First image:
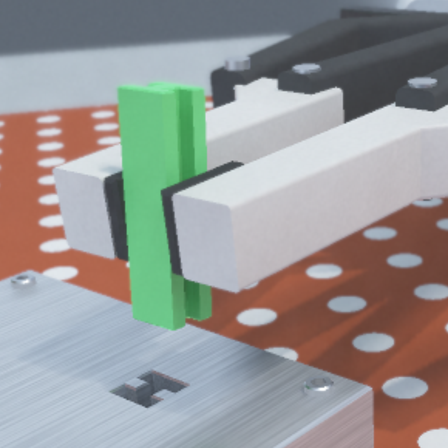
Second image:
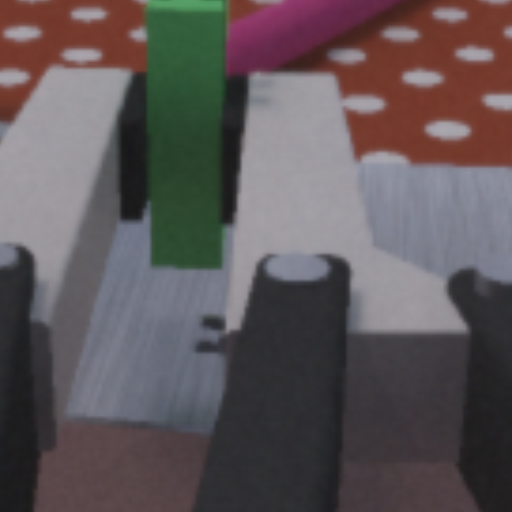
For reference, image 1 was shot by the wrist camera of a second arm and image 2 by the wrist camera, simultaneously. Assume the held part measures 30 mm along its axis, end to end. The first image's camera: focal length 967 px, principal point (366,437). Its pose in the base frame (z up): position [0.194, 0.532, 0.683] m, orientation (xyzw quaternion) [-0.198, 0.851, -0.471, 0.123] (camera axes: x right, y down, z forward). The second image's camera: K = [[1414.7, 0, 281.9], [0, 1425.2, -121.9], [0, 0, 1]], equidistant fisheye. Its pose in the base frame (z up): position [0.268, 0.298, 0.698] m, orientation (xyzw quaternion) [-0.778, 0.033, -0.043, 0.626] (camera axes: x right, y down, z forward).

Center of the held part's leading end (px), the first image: (172,318)
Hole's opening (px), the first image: (149,388)
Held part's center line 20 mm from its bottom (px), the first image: (165,170)
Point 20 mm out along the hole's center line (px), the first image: (128,257)
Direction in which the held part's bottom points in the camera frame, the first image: [-0.04, 0.89, 0.44]
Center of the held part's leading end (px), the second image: (189,250)
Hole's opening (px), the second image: (233,335)
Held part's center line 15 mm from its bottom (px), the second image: (188,129)
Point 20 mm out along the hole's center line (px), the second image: (236,174)
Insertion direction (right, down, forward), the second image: [-0.03, 0.98, 0.21]
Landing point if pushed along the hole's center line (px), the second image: (189,341)
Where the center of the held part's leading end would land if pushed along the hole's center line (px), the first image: (183,391)
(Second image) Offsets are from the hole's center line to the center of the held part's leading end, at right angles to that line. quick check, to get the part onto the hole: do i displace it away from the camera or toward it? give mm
away from the camera, 1.5 mm
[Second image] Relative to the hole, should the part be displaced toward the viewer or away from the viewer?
Away from the viewer
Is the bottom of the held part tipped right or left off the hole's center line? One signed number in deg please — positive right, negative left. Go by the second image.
+0.5
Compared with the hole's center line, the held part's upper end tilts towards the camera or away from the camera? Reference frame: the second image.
Towards
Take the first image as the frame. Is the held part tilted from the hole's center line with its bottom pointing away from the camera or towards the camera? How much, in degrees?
4.3° towards
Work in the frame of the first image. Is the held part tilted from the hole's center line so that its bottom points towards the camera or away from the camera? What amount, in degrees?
4.3° towards
